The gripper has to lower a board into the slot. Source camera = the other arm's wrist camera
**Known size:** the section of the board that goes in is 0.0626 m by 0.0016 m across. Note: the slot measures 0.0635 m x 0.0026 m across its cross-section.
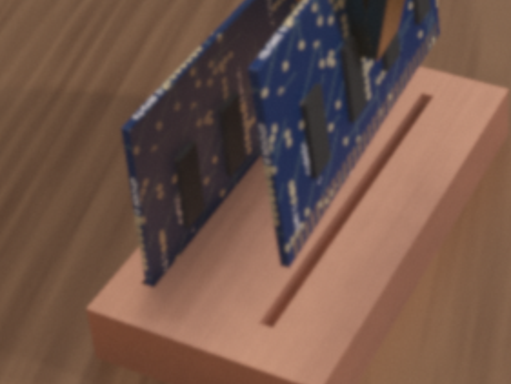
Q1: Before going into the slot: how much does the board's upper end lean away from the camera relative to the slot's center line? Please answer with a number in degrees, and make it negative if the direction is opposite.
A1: -0.3

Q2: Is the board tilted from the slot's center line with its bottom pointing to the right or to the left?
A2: right

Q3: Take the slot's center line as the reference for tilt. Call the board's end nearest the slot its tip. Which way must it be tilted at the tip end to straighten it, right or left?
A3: left
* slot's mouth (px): [354, 198]

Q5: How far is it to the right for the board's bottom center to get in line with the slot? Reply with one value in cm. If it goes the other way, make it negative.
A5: -0.29

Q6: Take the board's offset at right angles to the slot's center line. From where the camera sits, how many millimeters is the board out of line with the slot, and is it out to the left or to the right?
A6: 2.9 mm, to the right
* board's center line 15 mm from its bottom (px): [360, 70]

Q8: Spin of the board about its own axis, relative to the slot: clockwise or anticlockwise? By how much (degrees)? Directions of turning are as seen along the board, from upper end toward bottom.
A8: anticlockwise, 1.8°

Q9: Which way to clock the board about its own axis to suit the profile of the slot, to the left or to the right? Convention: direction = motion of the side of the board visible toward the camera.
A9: left

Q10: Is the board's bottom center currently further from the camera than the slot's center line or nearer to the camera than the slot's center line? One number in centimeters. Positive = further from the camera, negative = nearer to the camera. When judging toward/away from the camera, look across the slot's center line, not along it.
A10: -0.12

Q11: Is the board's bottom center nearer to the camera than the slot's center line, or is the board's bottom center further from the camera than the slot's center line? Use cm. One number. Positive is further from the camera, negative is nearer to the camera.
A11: -0.12
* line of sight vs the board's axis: 49.7°
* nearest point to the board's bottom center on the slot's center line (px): [351, 136]
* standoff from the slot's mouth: 1.42 cm
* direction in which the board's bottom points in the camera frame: [0.06, 0.86, 0.50]
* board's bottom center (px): [368, 139]
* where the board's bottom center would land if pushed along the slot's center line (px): [371, 202]
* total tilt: 3.0°
